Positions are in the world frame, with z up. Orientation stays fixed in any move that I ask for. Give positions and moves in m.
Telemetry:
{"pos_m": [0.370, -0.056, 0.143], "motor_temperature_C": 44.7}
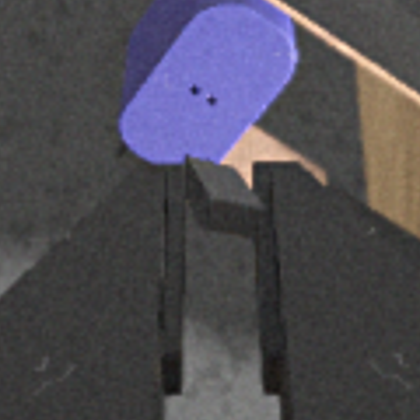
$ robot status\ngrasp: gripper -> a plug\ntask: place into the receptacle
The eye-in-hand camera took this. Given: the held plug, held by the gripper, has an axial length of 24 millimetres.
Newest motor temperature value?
44.7 C
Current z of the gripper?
0.143 m
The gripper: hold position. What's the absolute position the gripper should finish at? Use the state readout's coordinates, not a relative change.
[0.370, -0.056, 0.143]
